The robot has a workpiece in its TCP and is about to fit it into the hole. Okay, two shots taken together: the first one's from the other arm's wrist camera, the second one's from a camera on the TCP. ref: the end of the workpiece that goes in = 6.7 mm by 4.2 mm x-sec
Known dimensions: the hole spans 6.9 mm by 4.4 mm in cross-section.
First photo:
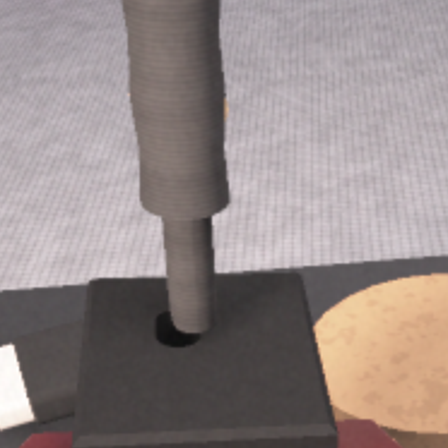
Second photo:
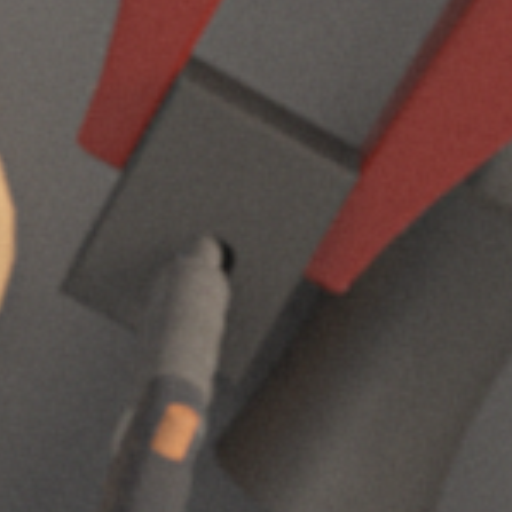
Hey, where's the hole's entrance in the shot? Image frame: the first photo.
(178, 327)
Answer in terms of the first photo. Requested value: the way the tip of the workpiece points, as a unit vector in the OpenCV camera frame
[-0.01, 0.79, 0.62]
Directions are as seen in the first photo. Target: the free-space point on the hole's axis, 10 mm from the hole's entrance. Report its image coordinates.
(172, 231)
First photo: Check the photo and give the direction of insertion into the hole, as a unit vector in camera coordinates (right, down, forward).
[-0.03, 0.77, 0.64]
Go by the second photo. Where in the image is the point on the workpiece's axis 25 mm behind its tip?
(179, 338)
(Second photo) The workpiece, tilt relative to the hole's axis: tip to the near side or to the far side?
near side
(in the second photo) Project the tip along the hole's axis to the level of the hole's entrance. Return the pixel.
(198, 260)
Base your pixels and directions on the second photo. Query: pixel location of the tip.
(197, 263)
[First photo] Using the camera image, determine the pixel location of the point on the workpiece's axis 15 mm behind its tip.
(182, 162)
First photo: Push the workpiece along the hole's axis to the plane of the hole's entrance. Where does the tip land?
(194, 327)
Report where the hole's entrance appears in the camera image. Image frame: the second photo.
(210, 268)
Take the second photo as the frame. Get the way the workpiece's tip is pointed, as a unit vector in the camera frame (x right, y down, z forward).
[-0.05, -0.34, 0.94]
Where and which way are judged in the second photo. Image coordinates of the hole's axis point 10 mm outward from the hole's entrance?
(204, 292)
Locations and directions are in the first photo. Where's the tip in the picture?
(193, 316)
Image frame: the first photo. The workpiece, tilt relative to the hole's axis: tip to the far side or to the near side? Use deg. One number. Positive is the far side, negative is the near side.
-2
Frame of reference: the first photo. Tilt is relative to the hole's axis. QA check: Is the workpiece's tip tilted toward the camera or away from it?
The tip is tilted 2° toward the camera.
